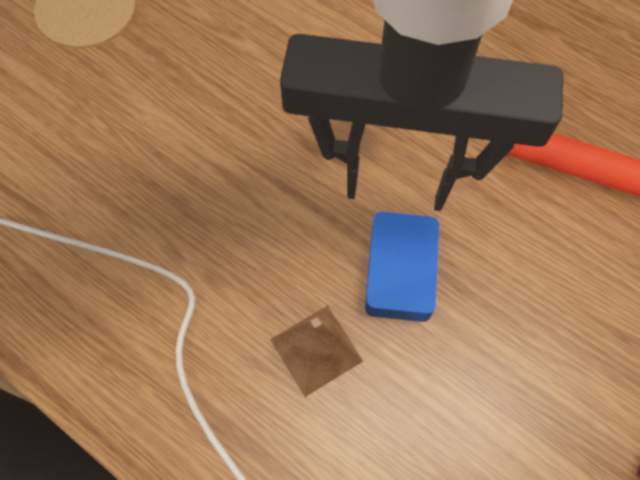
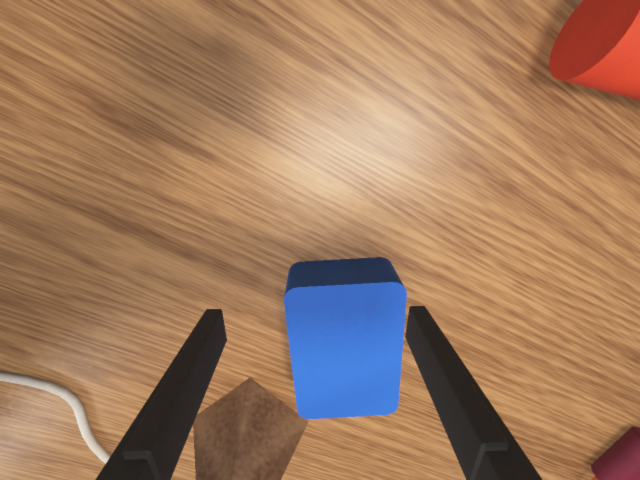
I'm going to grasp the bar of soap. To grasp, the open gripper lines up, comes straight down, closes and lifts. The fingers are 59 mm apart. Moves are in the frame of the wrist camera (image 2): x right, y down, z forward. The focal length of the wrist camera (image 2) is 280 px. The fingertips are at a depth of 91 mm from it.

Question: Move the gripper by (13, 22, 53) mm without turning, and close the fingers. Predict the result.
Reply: It's held firmly, and lifts cleanly.

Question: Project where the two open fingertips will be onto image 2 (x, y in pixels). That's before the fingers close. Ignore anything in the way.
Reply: (285, 335) and (400, 333)

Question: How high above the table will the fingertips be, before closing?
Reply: 7 mm
